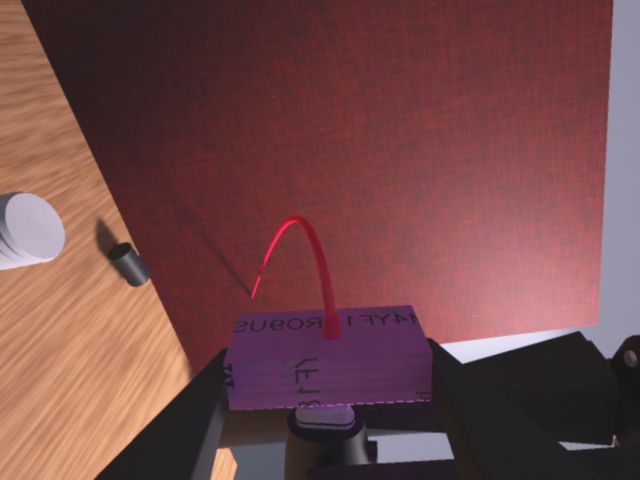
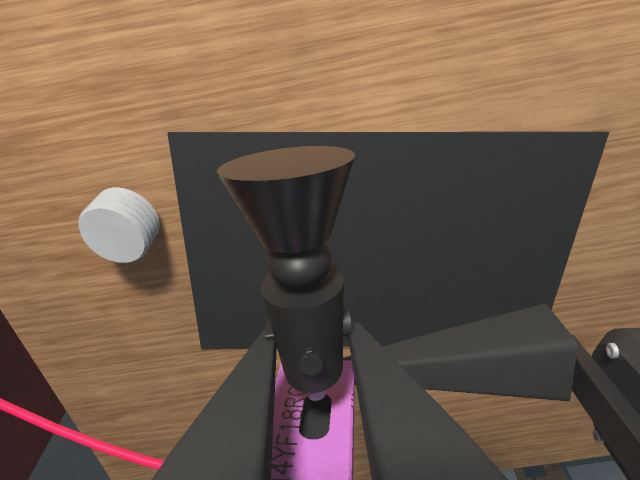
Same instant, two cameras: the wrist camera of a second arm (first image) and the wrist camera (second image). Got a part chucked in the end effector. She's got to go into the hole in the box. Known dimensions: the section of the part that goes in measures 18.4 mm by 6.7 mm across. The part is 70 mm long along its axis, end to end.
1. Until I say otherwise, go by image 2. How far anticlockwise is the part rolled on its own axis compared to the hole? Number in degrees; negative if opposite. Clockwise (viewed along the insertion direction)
8
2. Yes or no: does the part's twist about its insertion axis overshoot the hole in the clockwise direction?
No
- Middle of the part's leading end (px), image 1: (324, 404)
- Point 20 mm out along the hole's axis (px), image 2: (313, 359)
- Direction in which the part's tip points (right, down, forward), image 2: [0.10, 0.93, 0.34]
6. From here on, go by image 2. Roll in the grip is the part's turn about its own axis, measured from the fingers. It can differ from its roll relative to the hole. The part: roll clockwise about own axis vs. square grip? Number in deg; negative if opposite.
0
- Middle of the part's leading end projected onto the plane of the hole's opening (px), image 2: (316, 406)
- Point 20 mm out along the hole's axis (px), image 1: (336, 433)
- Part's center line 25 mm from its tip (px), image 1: (328, 462)
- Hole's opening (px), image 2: (315, 414)
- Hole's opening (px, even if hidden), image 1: (334, 380)
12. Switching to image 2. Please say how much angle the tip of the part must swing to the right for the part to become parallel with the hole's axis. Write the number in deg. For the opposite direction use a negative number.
-4
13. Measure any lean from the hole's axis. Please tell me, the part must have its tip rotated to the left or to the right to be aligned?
To the left.
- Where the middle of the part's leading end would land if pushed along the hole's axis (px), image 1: (322, 381)
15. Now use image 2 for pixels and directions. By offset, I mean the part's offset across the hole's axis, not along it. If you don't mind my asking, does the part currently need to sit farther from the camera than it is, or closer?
closer
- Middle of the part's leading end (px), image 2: (315, 384)
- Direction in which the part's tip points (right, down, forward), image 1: [-0.06, -0.92, -0.39]
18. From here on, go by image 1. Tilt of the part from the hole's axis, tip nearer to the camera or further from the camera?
Nearer
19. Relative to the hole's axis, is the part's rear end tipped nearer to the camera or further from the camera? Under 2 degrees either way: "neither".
Further
